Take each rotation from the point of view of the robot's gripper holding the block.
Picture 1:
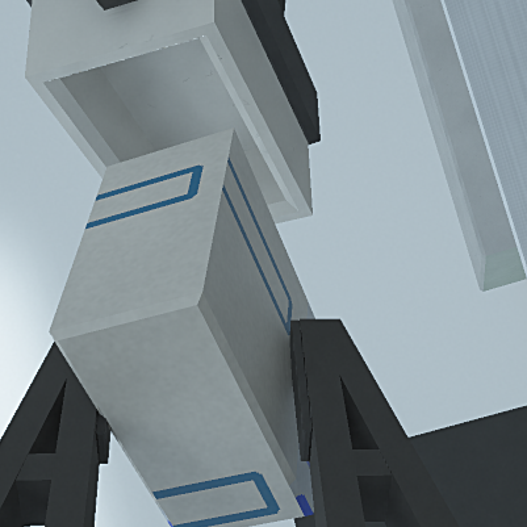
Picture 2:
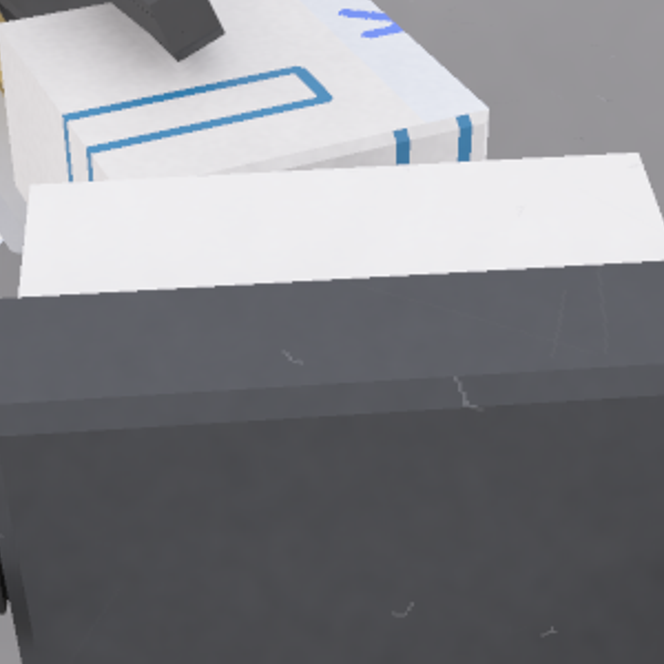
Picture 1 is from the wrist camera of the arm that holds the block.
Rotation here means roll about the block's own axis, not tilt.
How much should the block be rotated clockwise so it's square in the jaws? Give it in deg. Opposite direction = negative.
+22
